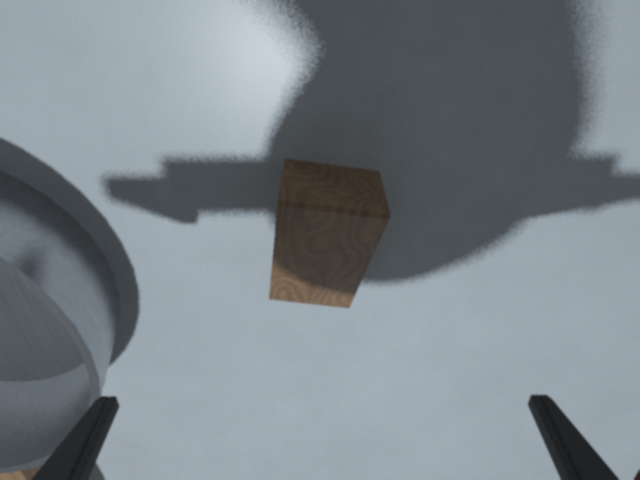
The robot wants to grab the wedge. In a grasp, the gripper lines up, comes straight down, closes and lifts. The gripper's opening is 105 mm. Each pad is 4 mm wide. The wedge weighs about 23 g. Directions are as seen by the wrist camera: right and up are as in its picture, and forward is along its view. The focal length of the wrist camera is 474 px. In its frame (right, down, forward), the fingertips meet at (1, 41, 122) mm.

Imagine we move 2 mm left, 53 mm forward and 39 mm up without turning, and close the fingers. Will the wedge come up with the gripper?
Yes.

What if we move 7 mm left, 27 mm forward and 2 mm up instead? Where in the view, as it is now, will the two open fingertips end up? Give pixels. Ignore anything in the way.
(133, 365) and (467, 364)

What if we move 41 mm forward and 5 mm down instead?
(169, 375) and (476, 373)

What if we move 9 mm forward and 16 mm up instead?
(132, 330) and (514, 329)

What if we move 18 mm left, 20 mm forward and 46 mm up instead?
(85, 222) and (436, 220)

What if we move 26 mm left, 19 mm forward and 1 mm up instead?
(58, 376) and (412, 374)

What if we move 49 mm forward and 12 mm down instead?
(176, 388) and (468, 387)

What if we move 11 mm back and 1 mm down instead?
(98, 422) and (549, 420)
